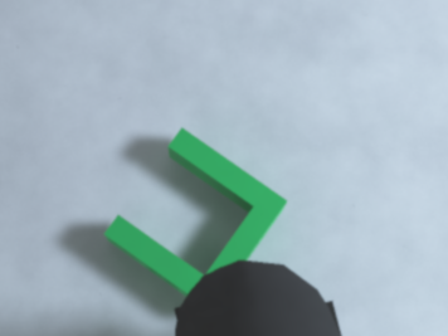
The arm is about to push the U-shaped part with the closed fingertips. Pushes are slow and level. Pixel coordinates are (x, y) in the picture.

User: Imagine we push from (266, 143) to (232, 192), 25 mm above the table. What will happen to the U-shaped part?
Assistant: It slides along with almost no turn.

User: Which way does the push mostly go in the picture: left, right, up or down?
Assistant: down
